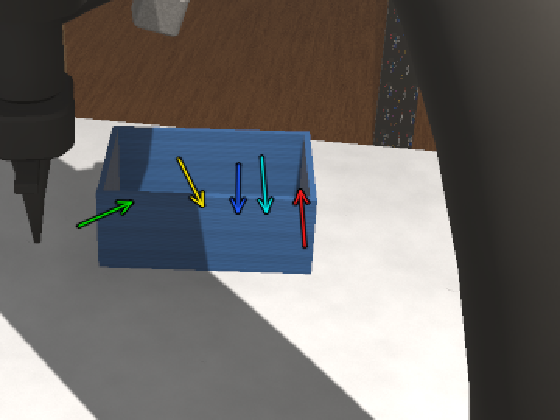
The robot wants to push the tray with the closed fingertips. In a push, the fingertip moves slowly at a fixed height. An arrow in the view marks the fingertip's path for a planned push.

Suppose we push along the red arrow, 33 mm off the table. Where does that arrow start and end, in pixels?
From (305, 246) to (300, 190)

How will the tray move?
It slides, and turns counterclockwise by about 30° (seen from above).
